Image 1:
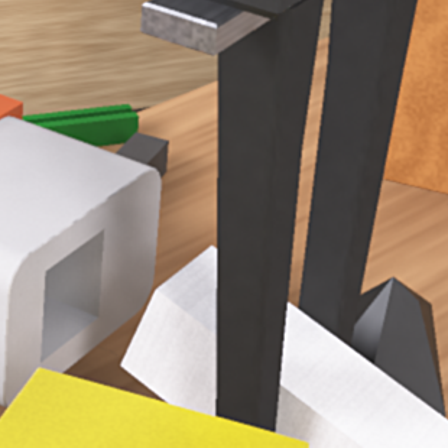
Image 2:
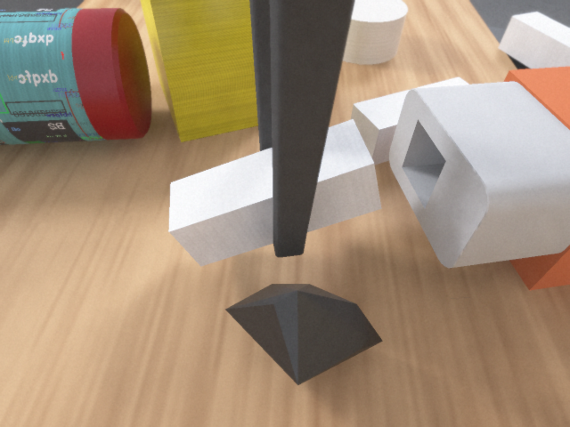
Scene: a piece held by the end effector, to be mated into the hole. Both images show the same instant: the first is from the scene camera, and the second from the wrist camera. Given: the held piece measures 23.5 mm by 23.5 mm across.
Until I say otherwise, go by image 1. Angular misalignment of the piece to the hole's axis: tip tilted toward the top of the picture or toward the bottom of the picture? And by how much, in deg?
15° up
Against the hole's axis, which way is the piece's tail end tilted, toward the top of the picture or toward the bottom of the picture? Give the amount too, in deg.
15° down
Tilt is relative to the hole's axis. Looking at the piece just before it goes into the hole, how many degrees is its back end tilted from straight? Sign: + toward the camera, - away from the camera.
-11°
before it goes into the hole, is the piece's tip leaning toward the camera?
yes
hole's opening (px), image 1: (72, 295)
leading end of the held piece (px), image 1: (166, 305)
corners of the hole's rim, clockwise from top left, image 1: (45, 271), (104, 228), (98, 317), (40, 363)
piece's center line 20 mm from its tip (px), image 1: (238, 360)
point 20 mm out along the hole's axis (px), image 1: (147, 325)
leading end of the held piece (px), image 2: (367, 164)
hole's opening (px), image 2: (421, 164)
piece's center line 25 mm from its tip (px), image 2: (300, 186)
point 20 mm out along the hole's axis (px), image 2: (370, 169)
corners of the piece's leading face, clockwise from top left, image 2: (353, 119), (374, 163), (381, 208), (362, 165)
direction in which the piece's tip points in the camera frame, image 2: [0.94, -0.31, -0.12]
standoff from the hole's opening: 23 mm
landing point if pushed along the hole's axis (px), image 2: (428, 158)
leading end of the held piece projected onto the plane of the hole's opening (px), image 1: (80, 270)
